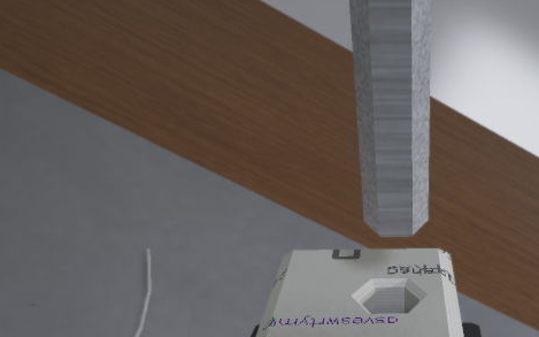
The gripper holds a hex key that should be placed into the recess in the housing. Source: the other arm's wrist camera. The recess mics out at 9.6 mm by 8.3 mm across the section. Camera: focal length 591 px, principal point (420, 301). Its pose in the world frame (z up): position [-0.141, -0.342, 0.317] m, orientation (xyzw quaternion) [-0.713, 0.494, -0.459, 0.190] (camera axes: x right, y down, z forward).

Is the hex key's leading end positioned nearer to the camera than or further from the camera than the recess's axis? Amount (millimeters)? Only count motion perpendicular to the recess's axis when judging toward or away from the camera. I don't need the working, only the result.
Nearer, 1.5 mm
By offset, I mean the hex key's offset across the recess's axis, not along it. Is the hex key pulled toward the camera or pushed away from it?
pulled
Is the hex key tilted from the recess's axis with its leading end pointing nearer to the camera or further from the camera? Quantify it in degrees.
Further, 8 deg
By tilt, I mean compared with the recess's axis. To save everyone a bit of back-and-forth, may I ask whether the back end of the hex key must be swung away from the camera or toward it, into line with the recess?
Away
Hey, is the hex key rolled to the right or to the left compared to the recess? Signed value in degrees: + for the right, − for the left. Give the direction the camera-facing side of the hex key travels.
0
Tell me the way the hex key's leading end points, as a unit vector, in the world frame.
[0.14, -0.45, -0.88]
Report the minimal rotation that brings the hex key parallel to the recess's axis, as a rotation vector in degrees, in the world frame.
[-1, 7, -4]
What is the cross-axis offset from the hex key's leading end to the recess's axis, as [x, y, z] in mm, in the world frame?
[1.3, 1.3, -0.7]
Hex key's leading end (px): (396, 223)
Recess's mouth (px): (389, 295)
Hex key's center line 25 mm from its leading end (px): (391, 38)
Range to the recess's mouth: 9.2 cm
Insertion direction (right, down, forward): [0.00, 0.85, 0.53]
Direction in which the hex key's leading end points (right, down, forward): [0.00, 0.76, 0.65]
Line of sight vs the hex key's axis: 57 deg
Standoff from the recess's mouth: 12.8 mm
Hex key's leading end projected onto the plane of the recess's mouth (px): (397, 299)
